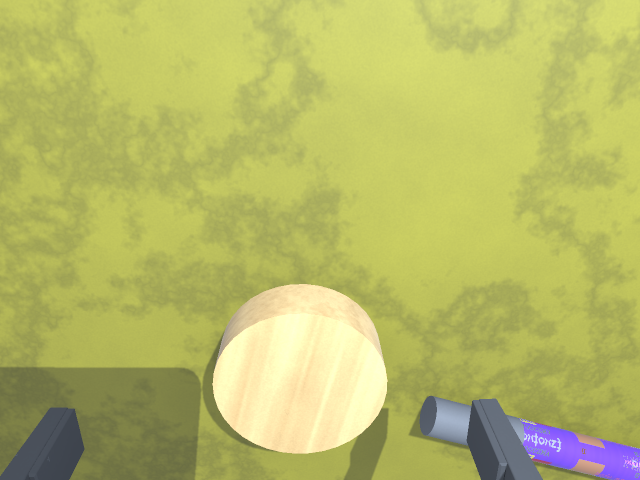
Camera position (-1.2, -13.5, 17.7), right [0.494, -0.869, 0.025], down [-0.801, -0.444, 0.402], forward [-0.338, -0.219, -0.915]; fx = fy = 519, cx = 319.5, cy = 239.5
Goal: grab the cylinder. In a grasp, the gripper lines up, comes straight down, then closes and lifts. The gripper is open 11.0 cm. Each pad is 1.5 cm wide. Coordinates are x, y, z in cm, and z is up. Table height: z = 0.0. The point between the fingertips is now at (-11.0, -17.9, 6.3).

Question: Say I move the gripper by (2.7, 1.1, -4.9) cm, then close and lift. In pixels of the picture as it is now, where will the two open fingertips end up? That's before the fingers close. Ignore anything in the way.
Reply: (133, 259) and (448, 254)

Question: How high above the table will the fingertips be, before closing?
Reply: 1.3 cm

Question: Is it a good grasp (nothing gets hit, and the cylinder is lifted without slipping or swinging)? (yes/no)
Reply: no

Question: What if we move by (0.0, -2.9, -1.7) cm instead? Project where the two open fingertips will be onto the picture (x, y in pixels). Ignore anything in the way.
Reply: (188, 421) and (524, 414)
